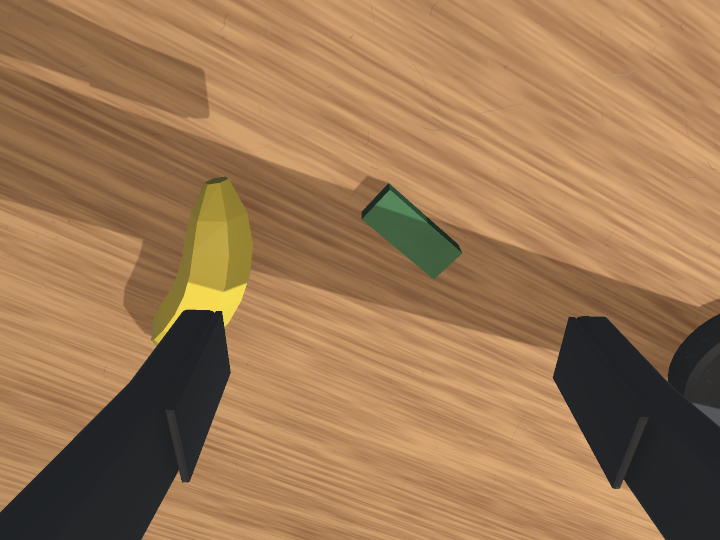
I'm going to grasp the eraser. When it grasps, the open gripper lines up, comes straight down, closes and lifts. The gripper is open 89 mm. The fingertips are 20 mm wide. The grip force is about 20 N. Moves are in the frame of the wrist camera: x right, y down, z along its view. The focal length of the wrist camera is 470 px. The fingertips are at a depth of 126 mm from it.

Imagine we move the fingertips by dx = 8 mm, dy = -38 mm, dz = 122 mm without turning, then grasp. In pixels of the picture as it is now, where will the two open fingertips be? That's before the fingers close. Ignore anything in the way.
(307, 234) and (476, 237)

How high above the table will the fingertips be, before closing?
7 mm

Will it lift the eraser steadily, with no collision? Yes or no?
Yes
